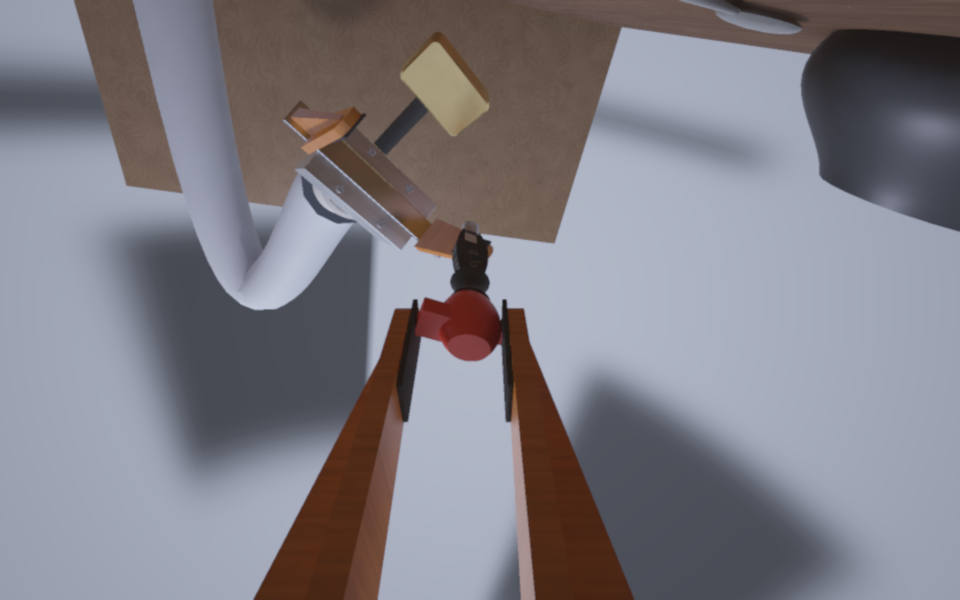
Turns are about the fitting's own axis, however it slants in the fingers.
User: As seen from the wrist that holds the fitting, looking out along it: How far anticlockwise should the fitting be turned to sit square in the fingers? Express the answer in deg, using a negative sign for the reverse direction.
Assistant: 21
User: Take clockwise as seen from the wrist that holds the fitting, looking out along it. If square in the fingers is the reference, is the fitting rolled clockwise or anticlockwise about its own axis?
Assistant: clockwise
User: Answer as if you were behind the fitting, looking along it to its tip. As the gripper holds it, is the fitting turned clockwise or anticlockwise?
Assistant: clockwise
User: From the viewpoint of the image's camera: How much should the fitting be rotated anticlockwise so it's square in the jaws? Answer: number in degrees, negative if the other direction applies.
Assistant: 21
